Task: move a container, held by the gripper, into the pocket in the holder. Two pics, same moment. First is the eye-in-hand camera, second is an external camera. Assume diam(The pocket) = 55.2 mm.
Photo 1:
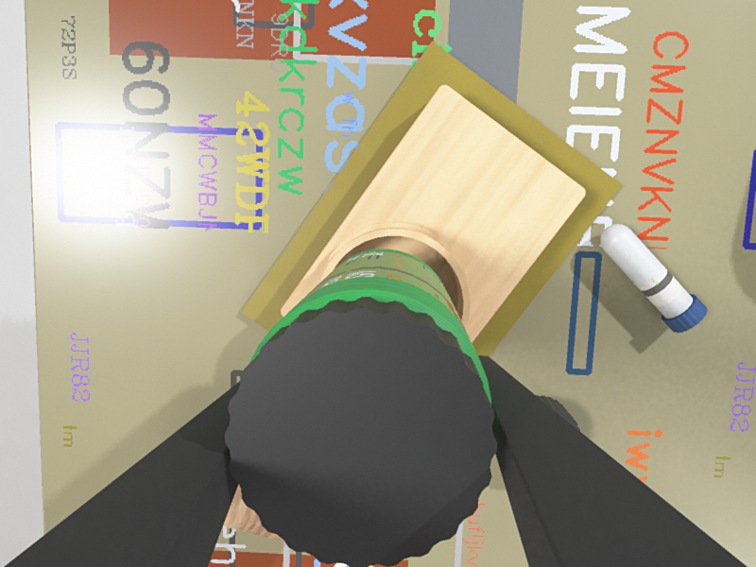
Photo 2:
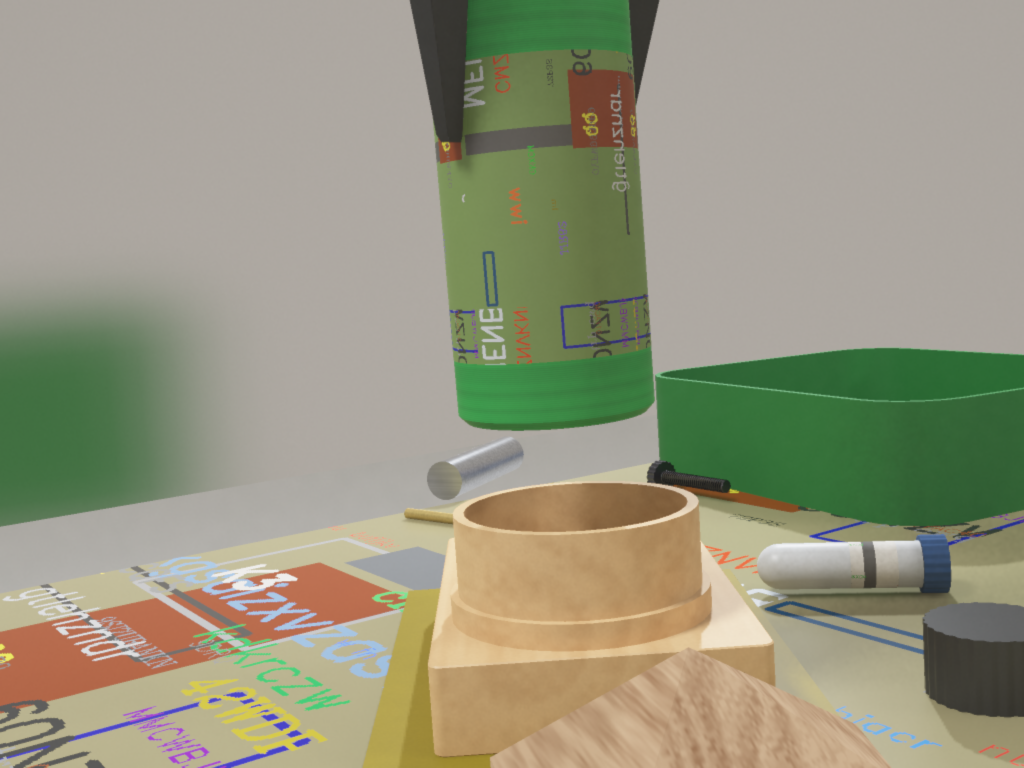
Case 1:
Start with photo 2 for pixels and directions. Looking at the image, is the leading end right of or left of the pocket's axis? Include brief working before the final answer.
Leading end at [556, 415], pocket at [574, 505]
Gap along the axis ≈ 22.9 mm
Pushed straight in, it lands at [562, 507]
Its miss has a component of 12.3 px left
Scale that way ≈ 4.07 px/mm
Offset = 12.3 / 4.07 = 3.0 mm
So: left

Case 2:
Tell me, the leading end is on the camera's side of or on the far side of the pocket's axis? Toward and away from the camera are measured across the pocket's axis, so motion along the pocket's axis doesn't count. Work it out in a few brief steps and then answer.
Leading end at [556, 415], pocket at [574, 505]
Gap along the axis ≈ 22.9 mm
Pushed straight in, it lands at [562, 507]
Its miss has a component of 1.6 px towards the camera
Scale that way ≈ 0.86 px/mm
Offset = 1.6 / 0.86 = 1.9 mm
So: camera's side

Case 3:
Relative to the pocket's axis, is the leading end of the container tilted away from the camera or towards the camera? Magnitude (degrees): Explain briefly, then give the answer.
If it were straight, the container would be seen about 82° from end-on
It's seen about 82° from end-on
Its tail end leans 82 - 82 = 0°
So: 0°

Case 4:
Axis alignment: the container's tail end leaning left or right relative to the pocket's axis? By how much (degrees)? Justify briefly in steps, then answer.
Leading end at [556, 415]
50 mm back along its center line: [541, 207]
If it were straight, that would be at [544, 207]
The difference has a component of 2.9 px left
At about 4.2 px/mm, that's 2.9 / 4.2 = 0.7 mm
Its tail end leans asin(0.7 / 50) = 1° that way, so its leading end points right
So: left, 1°
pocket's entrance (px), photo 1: [393, 305]
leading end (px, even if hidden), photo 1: [383, 315]
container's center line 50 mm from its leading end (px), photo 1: [377, 348]
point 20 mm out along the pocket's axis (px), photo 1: [393, 315]
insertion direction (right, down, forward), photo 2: [0.07, 0.99, 0.11]
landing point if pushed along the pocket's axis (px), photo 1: [384, 304]
